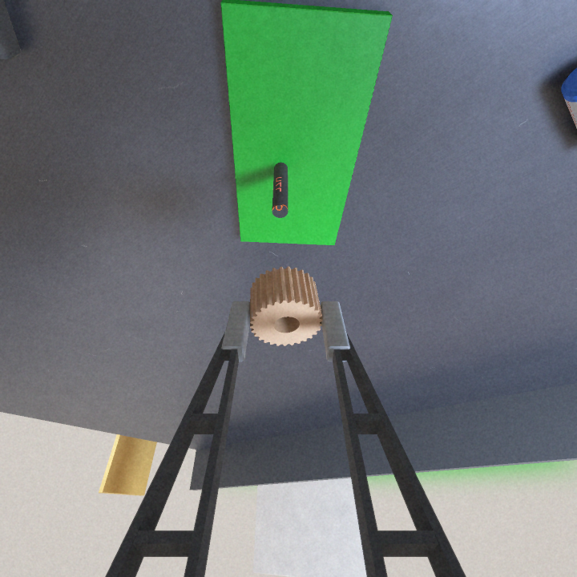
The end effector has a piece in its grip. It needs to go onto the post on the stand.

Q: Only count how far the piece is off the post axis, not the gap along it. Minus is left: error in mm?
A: 2.1 mm
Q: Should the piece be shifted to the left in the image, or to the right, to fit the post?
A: It should be shifted to the left.
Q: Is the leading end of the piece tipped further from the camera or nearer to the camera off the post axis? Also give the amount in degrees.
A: Further, 7.1 degrees
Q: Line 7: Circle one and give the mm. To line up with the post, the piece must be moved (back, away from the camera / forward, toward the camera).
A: Forward, toward the camera, 2.8 mm
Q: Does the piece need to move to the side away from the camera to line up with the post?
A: No
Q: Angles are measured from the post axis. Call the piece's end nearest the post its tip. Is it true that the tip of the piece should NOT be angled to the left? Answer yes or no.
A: yes
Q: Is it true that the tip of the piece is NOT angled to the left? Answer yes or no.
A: no
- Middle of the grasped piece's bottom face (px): (283, 291)
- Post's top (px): (280, 211)
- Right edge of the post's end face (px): (288, 211)
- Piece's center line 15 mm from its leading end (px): (286, 318)
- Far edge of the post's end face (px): (280, 217)
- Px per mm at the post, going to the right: 1.9
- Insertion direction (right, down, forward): [0.00, -0.79, 0.62]
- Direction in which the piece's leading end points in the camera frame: [-0.08, -0.70, 0.71]
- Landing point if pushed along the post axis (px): (284, 215)
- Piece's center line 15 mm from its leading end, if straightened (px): (283, 321)
